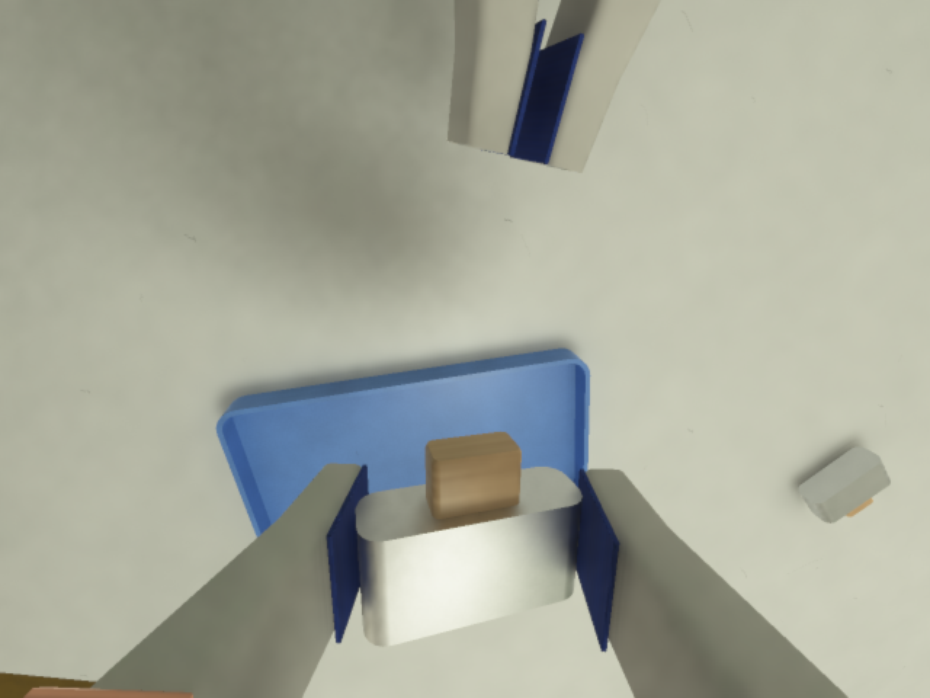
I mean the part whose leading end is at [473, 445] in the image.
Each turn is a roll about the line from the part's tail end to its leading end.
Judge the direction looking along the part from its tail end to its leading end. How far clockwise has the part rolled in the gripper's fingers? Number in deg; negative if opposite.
18
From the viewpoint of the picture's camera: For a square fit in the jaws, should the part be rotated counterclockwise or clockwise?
clockwise
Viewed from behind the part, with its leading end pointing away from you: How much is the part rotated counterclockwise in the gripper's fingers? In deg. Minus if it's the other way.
-18
